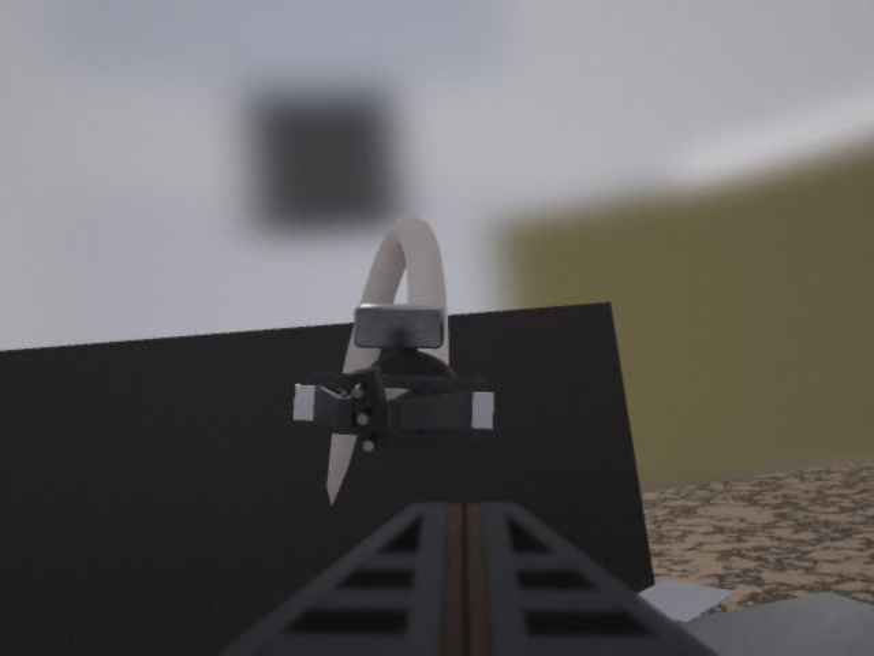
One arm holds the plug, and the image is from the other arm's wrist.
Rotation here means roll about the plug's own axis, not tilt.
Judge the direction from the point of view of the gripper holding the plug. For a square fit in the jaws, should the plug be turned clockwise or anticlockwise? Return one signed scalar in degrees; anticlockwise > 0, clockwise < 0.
13
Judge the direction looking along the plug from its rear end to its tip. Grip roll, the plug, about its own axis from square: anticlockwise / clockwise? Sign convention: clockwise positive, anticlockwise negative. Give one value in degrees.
13
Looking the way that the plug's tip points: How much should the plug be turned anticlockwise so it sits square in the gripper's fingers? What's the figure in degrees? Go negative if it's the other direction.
13
